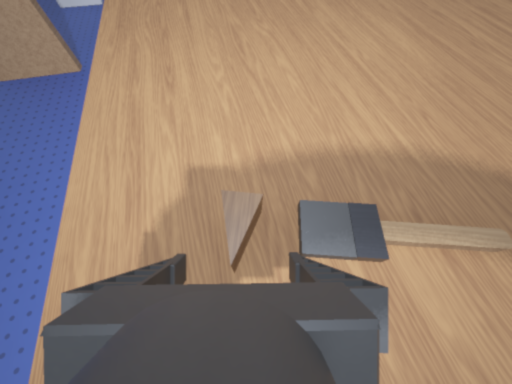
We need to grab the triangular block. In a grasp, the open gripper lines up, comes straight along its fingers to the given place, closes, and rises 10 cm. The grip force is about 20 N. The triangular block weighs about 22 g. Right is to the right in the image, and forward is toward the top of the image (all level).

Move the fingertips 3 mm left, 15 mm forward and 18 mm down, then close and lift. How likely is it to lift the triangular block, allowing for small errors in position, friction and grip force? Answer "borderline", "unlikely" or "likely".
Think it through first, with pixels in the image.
Open fingertips: [192, 251] and [280, 250]
Their height above the table: 12 mm
Way in: clear.
The fingers overlap it by 29 mm from their tips.
Width at the pads: 13 mm
Once gripped, the pads press on it about 15° from head-on.
Weight: about 22 g
Center of mass: [239, 222]
The pads can hold that.
Answer: likely
